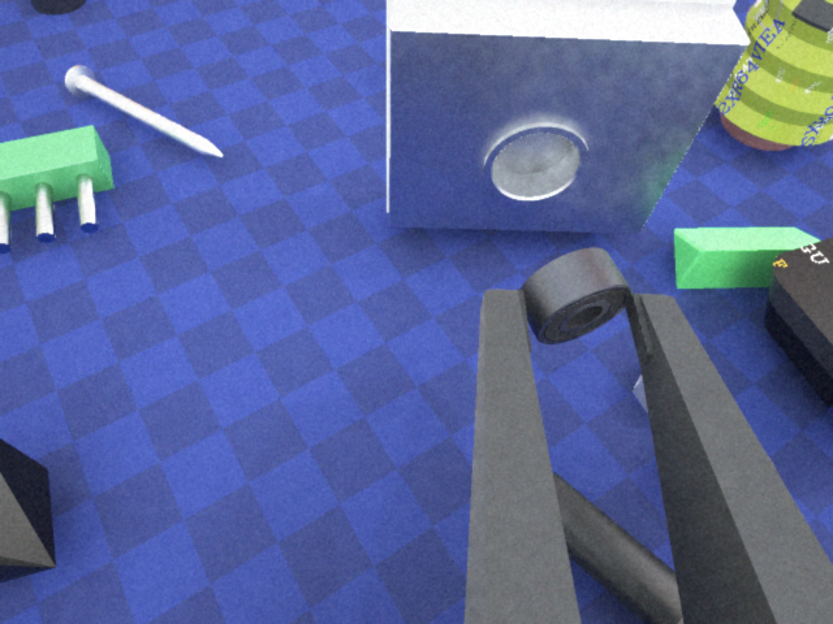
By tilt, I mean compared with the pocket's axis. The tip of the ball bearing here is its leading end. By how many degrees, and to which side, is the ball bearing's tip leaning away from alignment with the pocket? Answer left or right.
18 degrees, left
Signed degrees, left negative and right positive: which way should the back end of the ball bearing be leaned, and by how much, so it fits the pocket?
-18°
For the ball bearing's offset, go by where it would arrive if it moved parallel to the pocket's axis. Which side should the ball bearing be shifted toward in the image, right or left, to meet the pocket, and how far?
Left, 1.8 mm
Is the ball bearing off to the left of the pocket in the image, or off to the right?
It's off to the right.
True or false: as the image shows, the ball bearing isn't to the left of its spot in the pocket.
True
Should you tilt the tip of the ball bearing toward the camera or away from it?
away
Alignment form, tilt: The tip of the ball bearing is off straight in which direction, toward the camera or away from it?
The tip is off straight by 9° toward the camera.
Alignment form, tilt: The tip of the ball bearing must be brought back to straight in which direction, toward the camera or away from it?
The tip must be brought back 9° away from the camera.
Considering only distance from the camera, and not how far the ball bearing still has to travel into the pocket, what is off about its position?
It is too close to the camera
